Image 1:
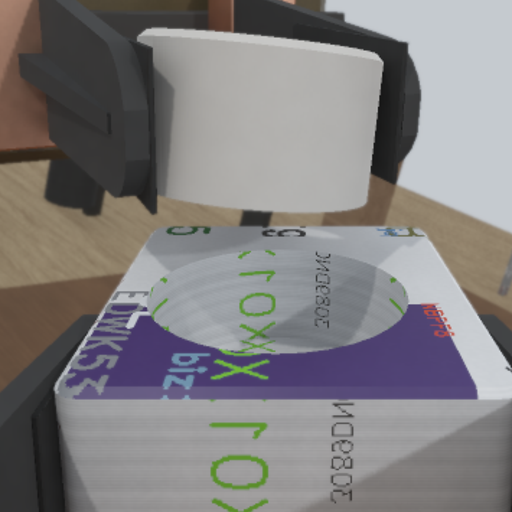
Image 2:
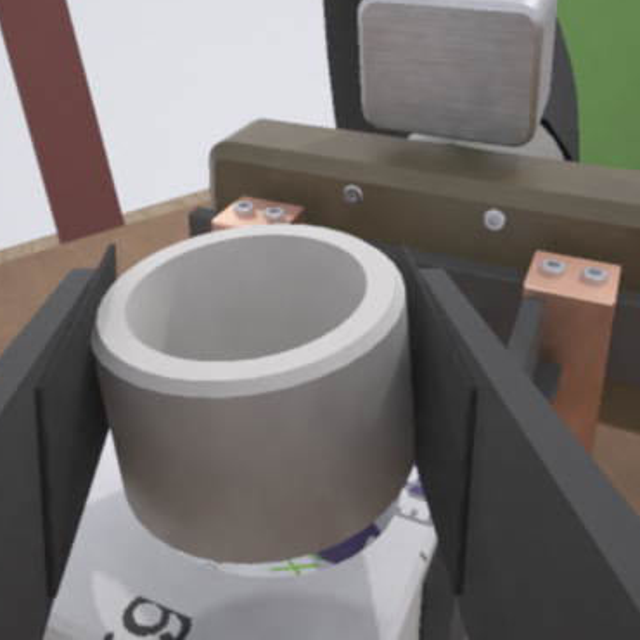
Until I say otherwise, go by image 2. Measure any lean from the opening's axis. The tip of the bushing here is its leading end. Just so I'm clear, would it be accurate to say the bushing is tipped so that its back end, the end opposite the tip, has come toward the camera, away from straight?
Yes
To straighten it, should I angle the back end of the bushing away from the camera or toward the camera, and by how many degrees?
Away from the camera, 2.2 degrees
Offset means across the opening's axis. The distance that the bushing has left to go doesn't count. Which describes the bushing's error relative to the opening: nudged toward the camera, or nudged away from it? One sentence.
It's nudged toward the camera.
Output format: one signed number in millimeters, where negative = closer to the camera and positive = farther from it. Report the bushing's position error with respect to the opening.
-11.3
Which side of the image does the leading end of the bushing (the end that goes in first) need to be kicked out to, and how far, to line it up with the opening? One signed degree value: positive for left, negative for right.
7.5°
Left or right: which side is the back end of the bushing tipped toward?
Left
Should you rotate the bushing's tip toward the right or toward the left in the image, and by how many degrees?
Toward the left, 7.5°
